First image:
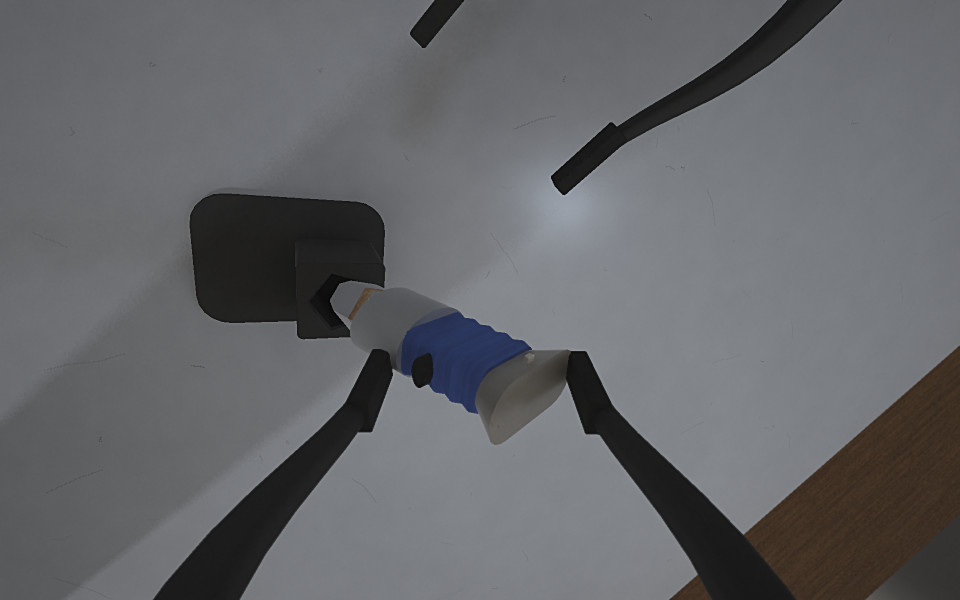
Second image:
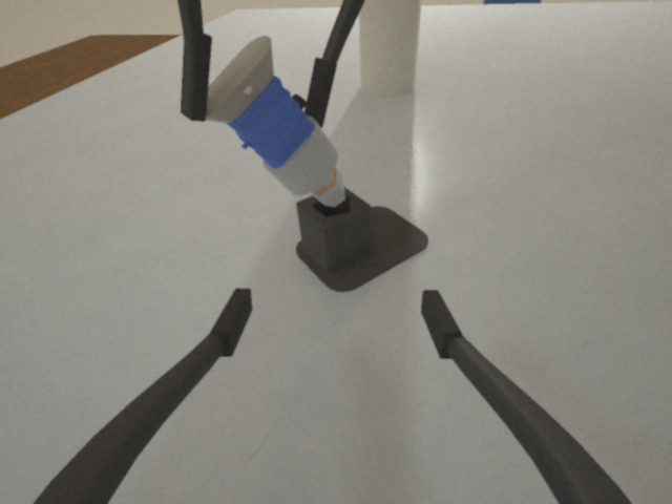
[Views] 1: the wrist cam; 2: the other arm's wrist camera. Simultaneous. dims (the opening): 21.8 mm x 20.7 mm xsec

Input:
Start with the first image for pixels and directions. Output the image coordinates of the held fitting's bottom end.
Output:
(343, 296)
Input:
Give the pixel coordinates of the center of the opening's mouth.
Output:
(341, 301)
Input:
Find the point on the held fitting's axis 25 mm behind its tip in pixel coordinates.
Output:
(390, 320)
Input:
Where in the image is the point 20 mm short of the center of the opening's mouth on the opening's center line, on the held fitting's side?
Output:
(347, 323)
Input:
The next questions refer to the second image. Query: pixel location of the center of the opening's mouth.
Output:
(332, 204)
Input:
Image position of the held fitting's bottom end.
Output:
(336, 197)
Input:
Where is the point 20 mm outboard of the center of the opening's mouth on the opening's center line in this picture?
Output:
(330, 172)
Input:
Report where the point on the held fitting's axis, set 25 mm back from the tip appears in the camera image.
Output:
(312, 169)
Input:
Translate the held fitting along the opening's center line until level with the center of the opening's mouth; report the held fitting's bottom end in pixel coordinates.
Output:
(337, 207)
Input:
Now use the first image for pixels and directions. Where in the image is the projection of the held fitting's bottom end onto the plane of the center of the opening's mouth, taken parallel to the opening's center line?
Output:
(341, 290)
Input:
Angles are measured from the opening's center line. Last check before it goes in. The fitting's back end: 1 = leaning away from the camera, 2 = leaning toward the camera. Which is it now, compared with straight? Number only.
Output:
1
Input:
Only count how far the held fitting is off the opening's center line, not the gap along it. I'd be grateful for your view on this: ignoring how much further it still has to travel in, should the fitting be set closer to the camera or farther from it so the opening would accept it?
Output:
farther
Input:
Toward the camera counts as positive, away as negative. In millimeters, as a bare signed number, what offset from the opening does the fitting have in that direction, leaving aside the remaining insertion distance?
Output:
4
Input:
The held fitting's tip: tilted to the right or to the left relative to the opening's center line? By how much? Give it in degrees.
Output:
30° left
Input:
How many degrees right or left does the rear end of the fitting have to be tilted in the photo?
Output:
30° left.
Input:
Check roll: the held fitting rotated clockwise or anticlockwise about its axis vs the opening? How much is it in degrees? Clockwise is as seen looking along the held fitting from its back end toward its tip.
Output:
1° anticlockwise
